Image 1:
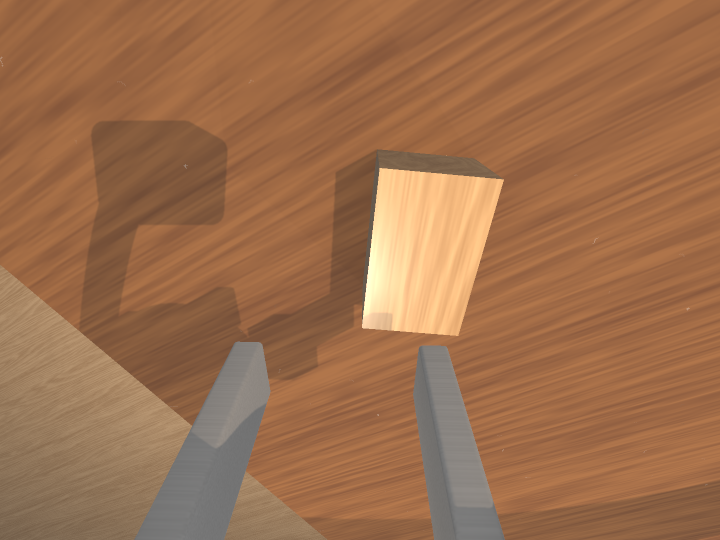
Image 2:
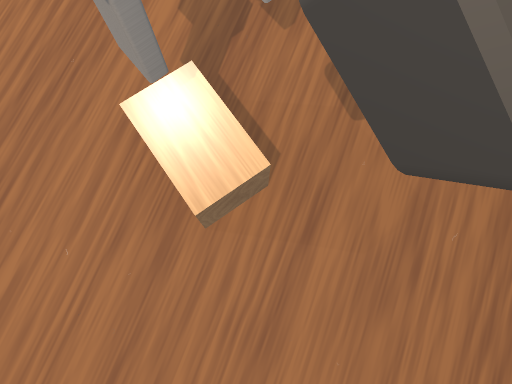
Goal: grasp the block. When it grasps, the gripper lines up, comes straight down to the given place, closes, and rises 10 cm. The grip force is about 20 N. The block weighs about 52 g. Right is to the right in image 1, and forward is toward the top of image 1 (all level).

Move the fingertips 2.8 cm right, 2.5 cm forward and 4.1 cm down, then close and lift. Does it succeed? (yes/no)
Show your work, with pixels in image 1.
Open fingertips: [357, 245] and [480, 247]
Their height above the table: 2.3 cm
Way in: clear.
The fingers overlap it by 1.2 cm from their tips.
Width at the pads: 4.0 cm
Once gripped, the pads press on it head-on.
Weight: about 52 g
Center of mass: [417, 243], 0.1 cm horizontally from the middle of where it's gripped
The pads can hold that.
Answer: yes

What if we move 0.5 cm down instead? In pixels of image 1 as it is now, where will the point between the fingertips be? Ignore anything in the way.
[342, 359]

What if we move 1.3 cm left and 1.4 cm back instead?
[303, 400]
